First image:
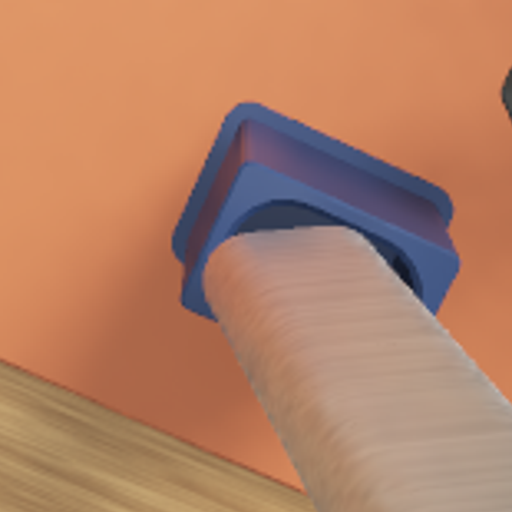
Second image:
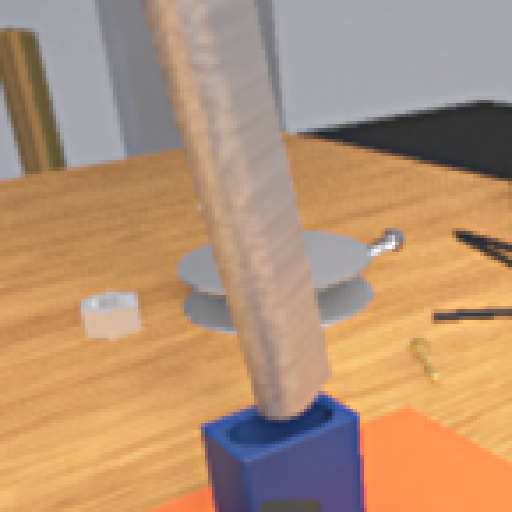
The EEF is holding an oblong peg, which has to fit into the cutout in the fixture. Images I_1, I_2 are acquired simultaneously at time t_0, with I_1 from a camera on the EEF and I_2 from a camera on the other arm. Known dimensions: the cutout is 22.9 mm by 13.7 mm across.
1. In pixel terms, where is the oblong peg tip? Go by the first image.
[290, 276]
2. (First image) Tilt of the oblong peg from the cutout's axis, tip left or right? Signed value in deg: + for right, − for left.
-9
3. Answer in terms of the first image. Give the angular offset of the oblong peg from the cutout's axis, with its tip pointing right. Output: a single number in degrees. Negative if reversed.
-9
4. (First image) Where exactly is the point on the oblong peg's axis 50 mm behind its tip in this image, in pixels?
[388, 418]
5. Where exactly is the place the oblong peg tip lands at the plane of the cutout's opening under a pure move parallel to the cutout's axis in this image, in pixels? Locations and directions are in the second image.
[298, 413]
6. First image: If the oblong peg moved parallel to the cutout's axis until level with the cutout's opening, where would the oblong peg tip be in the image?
[289, 265]
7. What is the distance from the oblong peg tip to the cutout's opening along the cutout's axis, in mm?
5.6 mm
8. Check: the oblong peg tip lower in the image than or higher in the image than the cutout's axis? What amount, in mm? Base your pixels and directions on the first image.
Higher, 2.0 mm
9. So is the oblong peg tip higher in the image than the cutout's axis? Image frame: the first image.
Yes
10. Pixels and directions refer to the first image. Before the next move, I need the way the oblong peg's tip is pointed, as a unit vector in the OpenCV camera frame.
[-0.16, -0.33, 0.93]
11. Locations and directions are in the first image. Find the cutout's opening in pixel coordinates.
[320, 282]
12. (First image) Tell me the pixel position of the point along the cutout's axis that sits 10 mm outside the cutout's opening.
[323, 303]
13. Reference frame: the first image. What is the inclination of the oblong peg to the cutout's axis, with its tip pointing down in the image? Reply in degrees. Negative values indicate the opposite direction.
-1
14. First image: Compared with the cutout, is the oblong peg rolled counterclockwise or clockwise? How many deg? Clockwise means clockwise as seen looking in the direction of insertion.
Counterclockwise, 28°
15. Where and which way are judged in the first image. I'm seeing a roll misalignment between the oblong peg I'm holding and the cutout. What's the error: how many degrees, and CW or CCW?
28° CCW
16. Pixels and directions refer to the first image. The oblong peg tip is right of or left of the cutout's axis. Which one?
Left
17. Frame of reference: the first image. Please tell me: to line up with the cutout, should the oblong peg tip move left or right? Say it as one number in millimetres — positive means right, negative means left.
3.6
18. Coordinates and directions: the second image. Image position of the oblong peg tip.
[295, 389]
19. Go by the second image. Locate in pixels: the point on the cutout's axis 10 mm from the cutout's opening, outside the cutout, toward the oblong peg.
[275, 375]
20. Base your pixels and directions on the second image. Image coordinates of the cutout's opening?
[280, 419]
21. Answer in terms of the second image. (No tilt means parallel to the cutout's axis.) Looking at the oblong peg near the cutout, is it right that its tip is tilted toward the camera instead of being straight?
No
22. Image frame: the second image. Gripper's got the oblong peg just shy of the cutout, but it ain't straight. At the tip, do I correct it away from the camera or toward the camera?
Toward
